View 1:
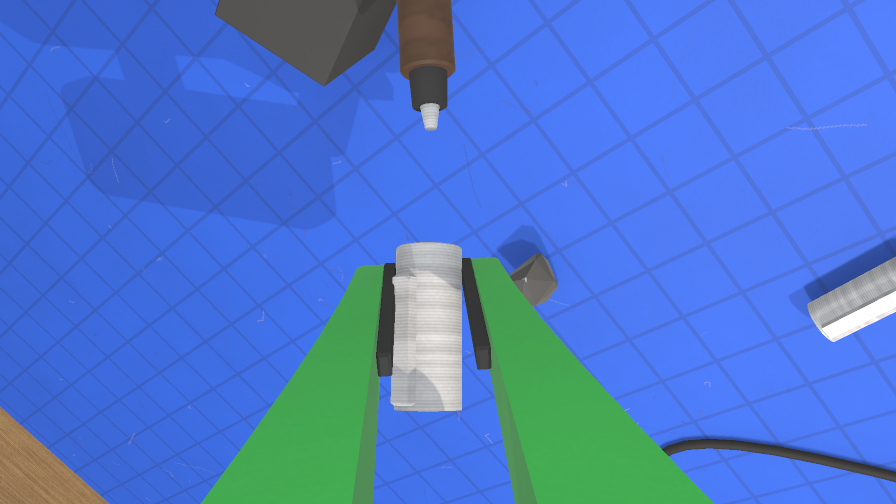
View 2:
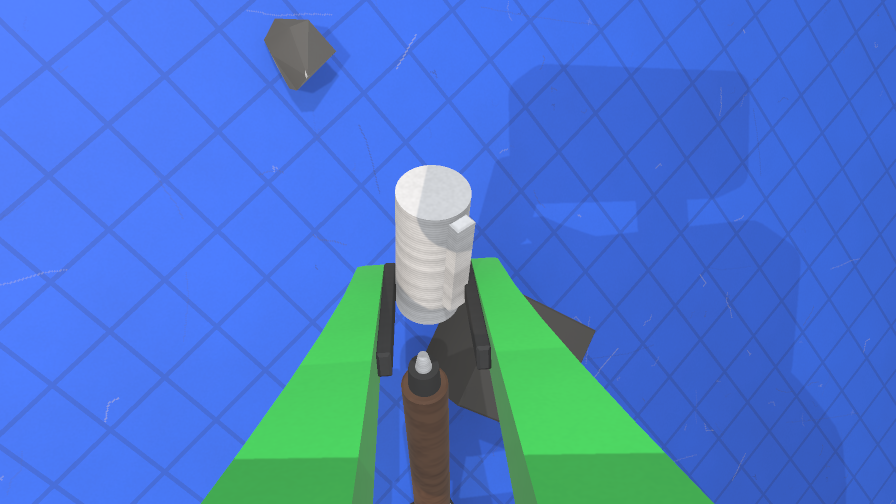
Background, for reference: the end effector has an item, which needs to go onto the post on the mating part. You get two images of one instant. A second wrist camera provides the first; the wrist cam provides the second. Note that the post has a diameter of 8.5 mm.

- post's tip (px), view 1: (431, 128)
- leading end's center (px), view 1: (429, 248)
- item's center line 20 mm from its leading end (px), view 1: (428, 345)
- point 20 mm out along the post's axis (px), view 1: (436, 219)
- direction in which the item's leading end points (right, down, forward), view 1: [0.00, -0.98, 0.19]
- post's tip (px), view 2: (422, 355)
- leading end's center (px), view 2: (427, 298)
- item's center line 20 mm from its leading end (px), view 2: (430, 237)
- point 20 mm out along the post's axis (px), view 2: (419, 305)
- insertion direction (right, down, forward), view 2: [0.01, 0.67, 0.75]
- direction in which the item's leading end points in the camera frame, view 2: [-0.05, 0.63, 0.77]
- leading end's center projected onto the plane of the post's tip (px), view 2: (430, 365)
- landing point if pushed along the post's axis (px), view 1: (422, 124)

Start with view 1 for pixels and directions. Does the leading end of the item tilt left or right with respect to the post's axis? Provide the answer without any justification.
right

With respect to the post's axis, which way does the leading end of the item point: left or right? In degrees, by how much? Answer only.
3 degrees right

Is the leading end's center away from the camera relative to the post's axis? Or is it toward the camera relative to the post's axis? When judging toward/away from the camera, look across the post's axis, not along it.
toward

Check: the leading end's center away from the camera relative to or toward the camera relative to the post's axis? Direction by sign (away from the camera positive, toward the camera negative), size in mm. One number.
-3.1

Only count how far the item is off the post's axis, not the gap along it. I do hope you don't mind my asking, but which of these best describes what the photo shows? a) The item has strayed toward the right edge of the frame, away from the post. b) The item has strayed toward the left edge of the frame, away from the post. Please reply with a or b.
b

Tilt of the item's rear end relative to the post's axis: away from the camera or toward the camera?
toward

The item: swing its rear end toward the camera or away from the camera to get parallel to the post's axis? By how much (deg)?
2 degrees away

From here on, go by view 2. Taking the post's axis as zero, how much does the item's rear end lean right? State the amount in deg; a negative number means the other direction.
+3

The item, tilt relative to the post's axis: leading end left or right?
left

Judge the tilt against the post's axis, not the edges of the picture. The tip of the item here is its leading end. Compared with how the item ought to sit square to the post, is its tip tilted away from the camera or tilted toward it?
Away from the camera

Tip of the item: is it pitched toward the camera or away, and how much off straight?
Away, 2°

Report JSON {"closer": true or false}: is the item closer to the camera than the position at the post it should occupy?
{"closer": true}

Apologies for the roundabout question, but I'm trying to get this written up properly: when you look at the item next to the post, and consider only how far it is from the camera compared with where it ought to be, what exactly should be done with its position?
Move it farther from the camera
